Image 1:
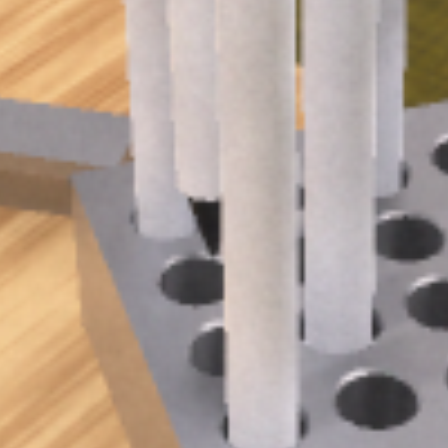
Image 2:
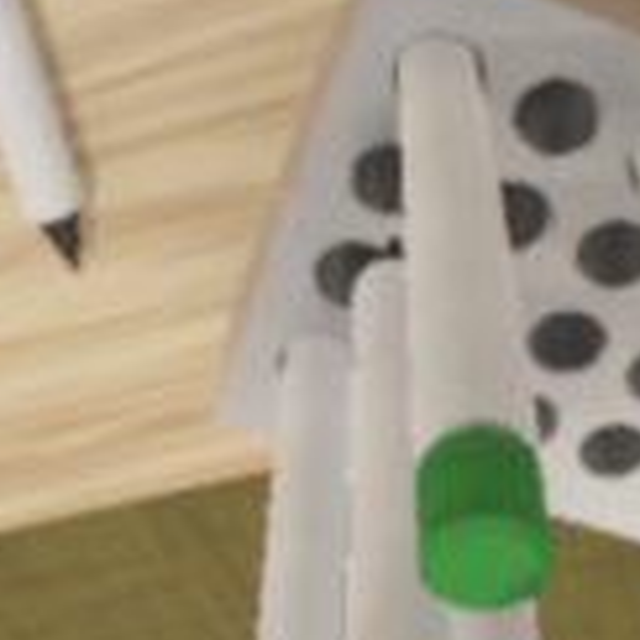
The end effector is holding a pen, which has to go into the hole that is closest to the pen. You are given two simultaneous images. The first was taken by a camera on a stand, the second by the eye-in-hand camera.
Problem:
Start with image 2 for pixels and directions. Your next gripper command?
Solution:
Move the pen 5 mm toward the camera. Then guide it straight in.
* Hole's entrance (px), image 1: (197,278)
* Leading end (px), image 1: (213,255)
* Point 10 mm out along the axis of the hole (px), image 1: (195,229)
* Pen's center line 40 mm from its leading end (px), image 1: (205,41)
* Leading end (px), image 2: (394,236)
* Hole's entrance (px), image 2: (394,182)
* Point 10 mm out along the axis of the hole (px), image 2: (395,216)
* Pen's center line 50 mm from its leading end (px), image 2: (398,470)
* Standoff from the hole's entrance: 8 mm
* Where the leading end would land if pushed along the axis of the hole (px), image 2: (393,210)
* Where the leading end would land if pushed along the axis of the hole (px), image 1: (214,293)
